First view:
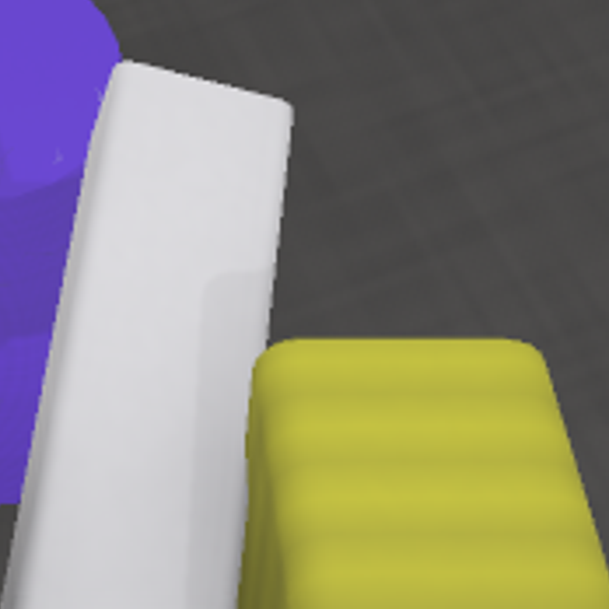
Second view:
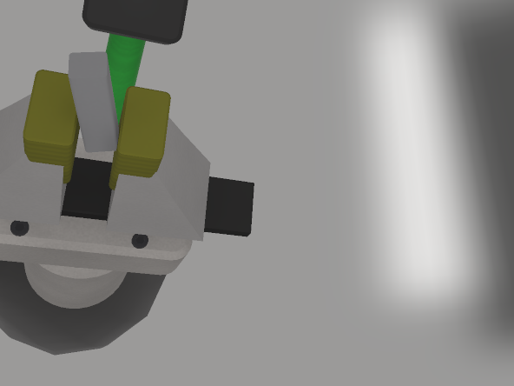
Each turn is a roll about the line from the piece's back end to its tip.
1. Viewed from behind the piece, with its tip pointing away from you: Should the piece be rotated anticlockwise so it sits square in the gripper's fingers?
yes

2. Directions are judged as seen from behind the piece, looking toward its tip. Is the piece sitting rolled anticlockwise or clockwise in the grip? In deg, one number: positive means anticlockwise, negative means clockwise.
-6.9

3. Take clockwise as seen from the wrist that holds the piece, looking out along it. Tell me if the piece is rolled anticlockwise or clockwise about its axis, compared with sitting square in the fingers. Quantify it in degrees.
6.9° clockwise

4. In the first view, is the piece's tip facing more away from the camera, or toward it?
away

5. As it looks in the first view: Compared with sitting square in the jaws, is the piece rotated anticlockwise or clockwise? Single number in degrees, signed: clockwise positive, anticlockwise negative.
6.9
